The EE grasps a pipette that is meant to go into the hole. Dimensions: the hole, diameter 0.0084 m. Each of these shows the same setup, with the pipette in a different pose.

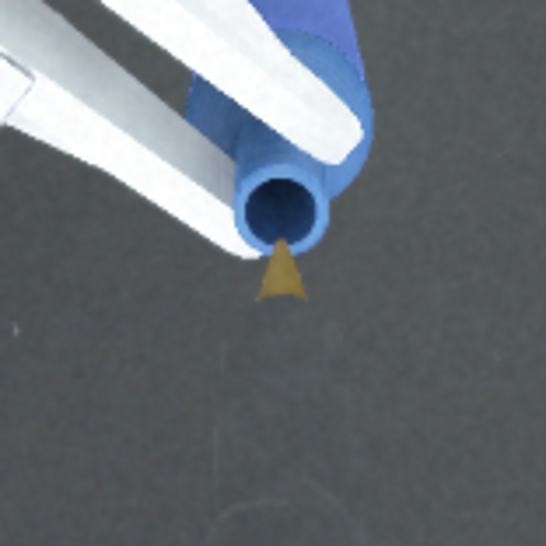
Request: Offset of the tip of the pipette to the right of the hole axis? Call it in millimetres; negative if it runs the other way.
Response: 0
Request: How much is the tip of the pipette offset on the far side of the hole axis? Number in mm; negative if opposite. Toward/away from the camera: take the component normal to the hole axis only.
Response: 0
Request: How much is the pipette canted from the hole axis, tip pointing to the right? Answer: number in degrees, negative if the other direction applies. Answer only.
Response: 0
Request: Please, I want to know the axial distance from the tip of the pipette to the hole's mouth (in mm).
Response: 10 mm

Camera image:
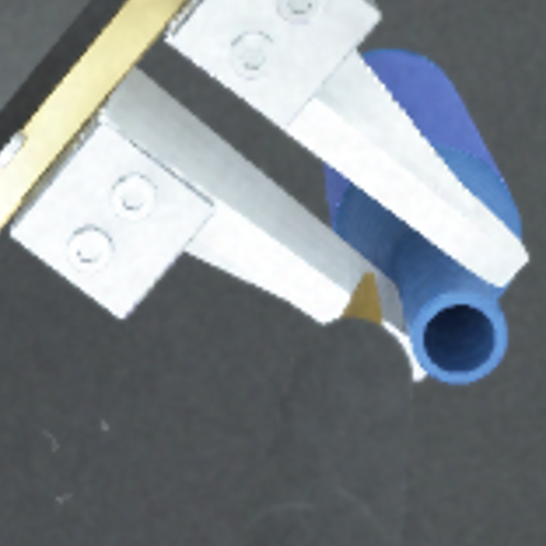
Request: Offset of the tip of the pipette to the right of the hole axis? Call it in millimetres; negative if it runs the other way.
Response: -8
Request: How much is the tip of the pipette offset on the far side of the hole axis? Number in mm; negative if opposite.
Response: -13
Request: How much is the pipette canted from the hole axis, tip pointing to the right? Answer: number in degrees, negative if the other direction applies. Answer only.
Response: 7
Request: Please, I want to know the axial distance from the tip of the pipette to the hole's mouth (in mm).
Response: 8 mm

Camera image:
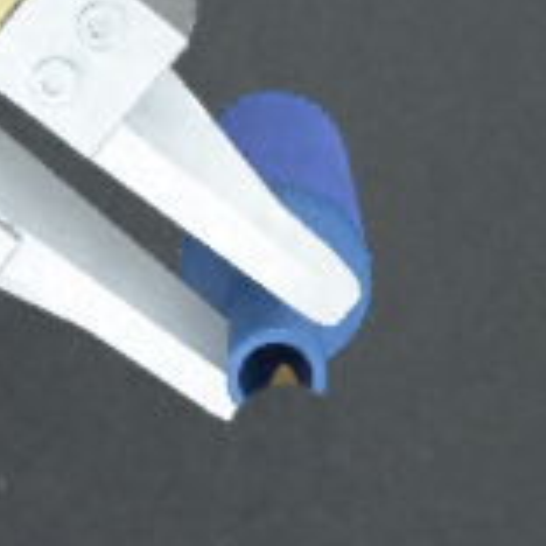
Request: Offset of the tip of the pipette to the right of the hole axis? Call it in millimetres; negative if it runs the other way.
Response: 1
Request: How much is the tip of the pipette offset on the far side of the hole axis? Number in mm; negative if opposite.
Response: -2
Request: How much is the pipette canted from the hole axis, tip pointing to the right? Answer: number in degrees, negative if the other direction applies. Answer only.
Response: 0
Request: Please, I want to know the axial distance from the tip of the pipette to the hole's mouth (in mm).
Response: 2 mm

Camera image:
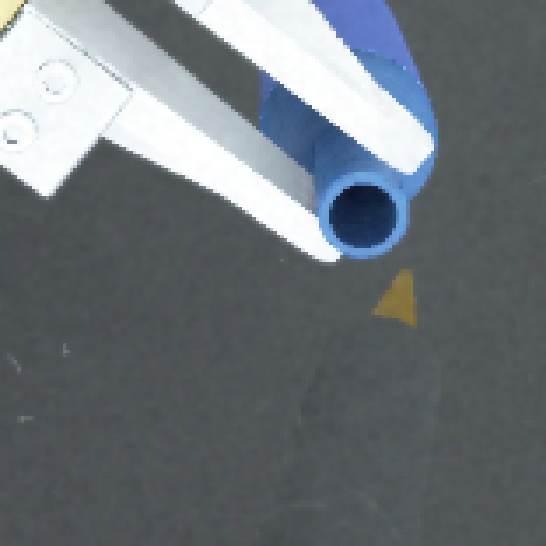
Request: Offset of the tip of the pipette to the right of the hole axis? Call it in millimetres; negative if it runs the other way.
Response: 3
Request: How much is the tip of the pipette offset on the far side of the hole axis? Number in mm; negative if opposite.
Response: 0
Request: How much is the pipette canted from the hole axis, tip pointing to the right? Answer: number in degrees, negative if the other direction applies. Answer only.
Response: 10
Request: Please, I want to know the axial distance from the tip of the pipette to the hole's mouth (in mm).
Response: 22 mm
